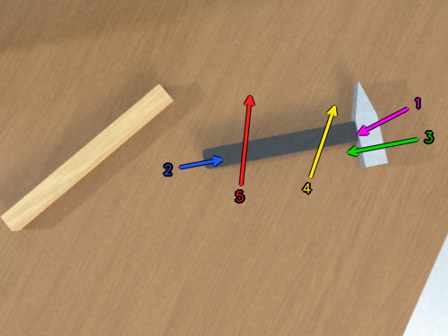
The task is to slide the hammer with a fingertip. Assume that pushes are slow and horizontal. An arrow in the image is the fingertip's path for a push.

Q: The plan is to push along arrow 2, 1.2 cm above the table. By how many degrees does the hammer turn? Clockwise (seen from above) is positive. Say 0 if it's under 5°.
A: 0

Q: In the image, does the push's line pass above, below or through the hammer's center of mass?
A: Through it

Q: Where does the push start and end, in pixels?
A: From (180, 167) to (220, 159)
